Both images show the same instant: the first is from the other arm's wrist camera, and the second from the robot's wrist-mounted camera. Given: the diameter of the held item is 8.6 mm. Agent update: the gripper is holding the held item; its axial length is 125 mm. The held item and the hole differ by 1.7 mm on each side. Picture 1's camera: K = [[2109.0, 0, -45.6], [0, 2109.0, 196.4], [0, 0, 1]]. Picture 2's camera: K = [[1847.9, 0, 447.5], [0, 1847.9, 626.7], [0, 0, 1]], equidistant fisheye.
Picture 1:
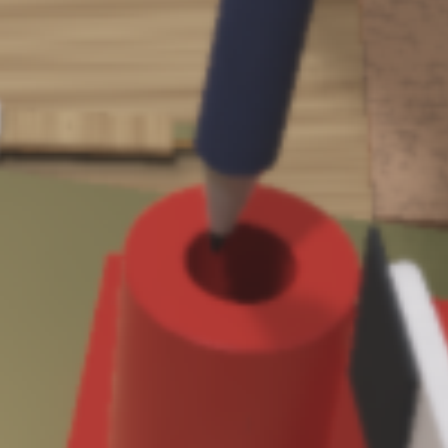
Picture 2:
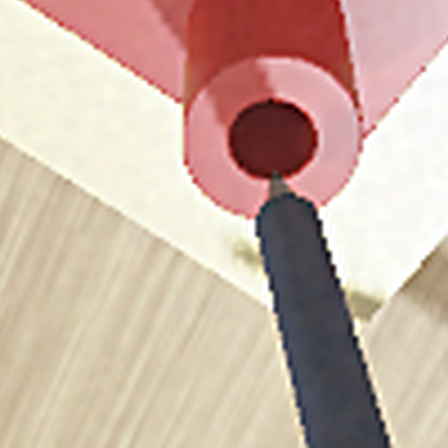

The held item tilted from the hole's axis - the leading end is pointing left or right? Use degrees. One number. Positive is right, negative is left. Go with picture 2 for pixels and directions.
-5
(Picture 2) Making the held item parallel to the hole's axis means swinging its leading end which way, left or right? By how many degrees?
5° right
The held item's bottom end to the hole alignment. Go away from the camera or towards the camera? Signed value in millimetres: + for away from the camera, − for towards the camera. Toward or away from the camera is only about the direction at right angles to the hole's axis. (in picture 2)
-3.7
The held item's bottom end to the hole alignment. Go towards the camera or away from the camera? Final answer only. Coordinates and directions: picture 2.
towards
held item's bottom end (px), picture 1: (215, 250)
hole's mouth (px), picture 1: (241, 261)
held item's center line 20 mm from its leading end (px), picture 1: (242, 116)
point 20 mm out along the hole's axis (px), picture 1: (260, 120)
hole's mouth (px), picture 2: (272, 140)
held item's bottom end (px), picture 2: (274, 175)
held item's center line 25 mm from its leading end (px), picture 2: (295, 253)
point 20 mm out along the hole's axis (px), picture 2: (275, 200)
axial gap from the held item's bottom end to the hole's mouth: 3.5 mm
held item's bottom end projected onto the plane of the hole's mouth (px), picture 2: (273, 165)
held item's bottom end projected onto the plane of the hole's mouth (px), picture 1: (212, 273)
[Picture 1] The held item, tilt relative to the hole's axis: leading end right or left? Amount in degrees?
3° left
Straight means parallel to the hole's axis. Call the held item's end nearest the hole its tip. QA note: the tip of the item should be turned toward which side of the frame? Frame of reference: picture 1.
Right
